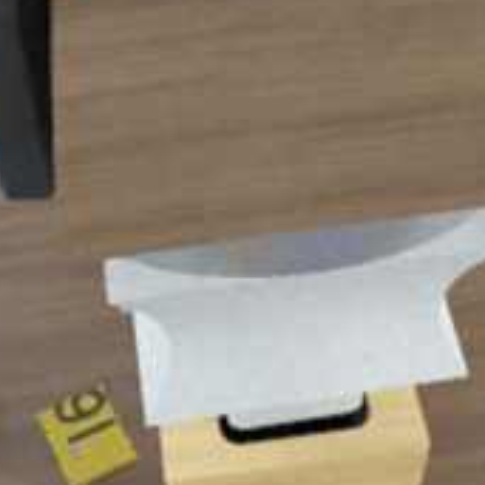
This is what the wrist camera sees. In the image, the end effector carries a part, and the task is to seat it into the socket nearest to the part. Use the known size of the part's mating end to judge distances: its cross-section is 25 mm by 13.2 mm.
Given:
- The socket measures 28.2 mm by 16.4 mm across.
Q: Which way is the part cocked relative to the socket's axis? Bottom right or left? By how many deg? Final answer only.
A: 0°
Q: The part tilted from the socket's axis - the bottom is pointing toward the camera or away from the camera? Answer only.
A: Away
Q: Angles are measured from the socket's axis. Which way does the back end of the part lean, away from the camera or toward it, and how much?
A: Toward the camera, 7 degrees.
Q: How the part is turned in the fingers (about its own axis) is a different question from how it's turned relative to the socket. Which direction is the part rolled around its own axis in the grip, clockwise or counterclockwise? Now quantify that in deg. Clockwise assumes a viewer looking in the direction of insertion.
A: 10° counterclockwise
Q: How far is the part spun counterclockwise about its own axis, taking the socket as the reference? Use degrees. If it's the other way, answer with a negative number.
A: 1
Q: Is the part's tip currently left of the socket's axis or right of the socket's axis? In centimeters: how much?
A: 0.00 cm
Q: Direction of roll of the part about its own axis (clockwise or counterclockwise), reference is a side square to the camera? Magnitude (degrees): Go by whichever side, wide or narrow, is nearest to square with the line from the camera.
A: 11° counterclockwise
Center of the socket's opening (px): (291, 399)
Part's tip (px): (291, 390)
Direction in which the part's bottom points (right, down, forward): [-0.01, 0.44, 0.90]
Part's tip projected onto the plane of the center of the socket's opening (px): (291, 399)
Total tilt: 7°
